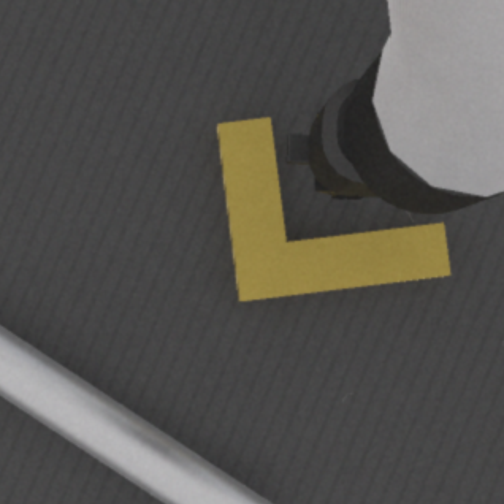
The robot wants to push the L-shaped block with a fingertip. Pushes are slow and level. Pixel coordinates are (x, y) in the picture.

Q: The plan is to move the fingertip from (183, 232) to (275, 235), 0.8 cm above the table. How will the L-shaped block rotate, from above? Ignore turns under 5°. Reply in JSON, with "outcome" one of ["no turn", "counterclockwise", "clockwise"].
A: {"outcome": "no turn"}
